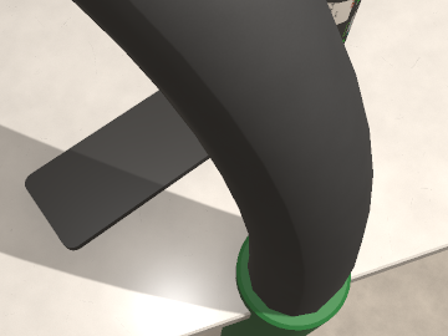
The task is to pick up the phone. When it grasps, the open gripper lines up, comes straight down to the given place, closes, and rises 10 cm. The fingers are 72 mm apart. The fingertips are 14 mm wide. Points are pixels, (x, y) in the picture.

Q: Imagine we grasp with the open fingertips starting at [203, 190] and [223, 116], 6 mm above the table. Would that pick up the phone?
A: No.
